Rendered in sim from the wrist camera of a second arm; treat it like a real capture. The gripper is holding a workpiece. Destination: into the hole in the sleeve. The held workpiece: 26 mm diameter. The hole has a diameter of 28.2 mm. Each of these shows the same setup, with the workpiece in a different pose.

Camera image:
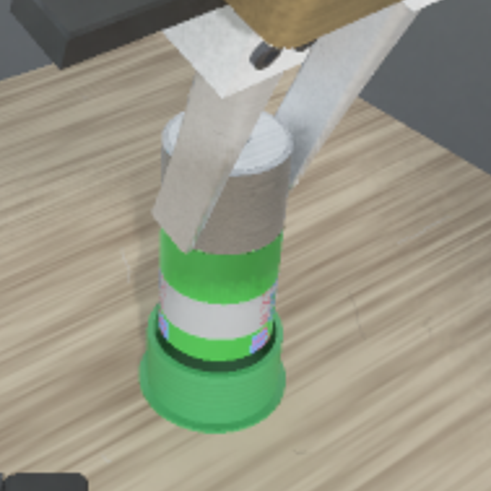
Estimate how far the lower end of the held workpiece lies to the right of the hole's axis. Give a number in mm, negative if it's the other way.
0.0

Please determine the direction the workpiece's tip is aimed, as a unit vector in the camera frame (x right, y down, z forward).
[-0.01, 0.78, 0.63]

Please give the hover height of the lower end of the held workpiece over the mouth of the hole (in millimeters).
2.2 mm

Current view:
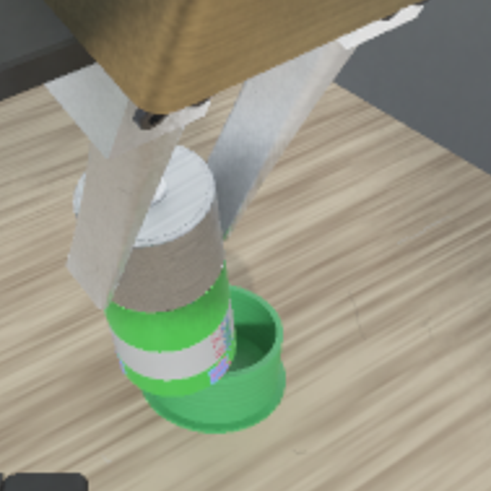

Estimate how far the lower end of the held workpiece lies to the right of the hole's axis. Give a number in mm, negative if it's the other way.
-8.4

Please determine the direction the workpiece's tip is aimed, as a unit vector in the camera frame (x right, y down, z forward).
[0.13, 0.64, 0.76]

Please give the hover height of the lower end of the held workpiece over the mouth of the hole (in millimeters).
4.8 mm
